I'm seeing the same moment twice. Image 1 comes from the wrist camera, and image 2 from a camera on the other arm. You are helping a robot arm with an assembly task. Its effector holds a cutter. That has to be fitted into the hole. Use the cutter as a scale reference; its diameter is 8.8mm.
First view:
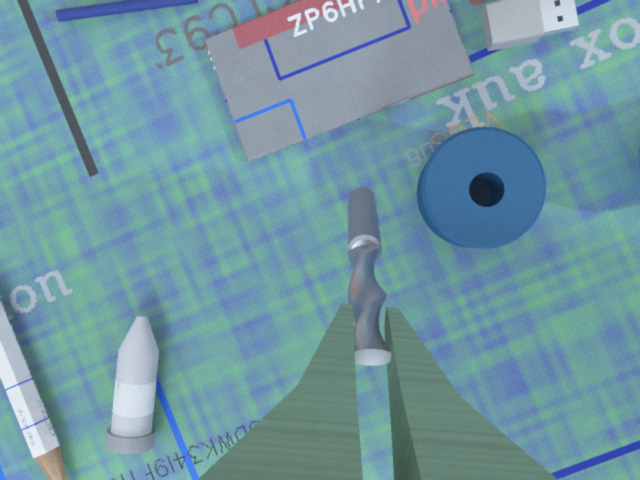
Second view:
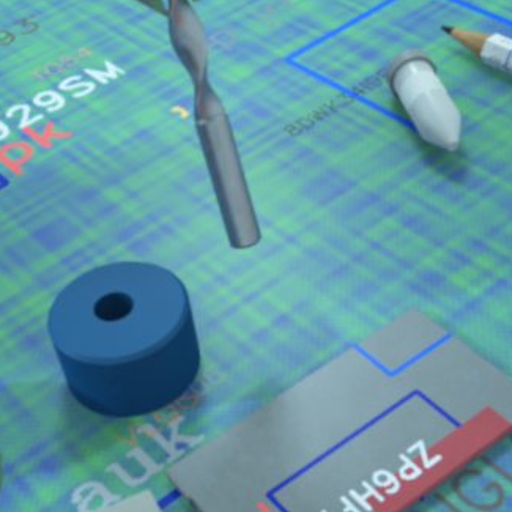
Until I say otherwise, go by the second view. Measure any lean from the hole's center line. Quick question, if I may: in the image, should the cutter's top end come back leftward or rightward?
It should come back 5° rightward.
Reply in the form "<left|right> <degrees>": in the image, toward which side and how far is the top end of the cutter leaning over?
left 5
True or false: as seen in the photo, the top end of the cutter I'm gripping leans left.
True
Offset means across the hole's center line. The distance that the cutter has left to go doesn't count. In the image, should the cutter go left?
Yes
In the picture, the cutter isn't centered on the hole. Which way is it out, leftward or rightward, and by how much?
Rightward, 38.1 mm
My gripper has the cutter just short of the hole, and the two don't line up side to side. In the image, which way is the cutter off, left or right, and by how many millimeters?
Right, 38.1 mm
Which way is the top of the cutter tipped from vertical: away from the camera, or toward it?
away
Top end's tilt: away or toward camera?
away
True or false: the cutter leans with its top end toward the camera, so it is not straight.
False
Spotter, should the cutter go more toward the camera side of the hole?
Yes
